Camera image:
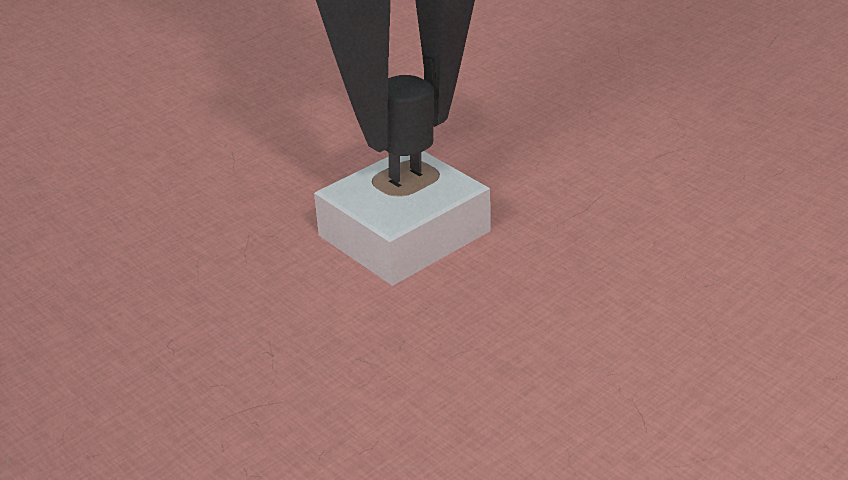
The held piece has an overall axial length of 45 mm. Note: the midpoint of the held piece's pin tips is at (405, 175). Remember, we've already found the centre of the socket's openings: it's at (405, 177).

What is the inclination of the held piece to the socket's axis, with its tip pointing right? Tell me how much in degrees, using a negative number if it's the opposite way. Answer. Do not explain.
-3
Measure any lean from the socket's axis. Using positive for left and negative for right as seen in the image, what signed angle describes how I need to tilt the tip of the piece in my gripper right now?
-3°
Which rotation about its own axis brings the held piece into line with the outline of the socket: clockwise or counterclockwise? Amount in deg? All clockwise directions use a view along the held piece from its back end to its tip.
Counterclockwise, 1°
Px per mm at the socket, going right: 2.2
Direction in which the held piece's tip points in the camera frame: [-0.01, 0.84, 0.55]
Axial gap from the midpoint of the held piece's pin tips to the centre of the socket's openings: 1.4 mm
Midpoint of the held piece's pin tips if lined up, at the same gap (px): (405, 175)
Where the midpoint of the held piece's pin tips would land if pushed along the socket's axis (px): (405, 178)
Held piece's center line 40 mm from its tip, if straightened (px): (400, 97)
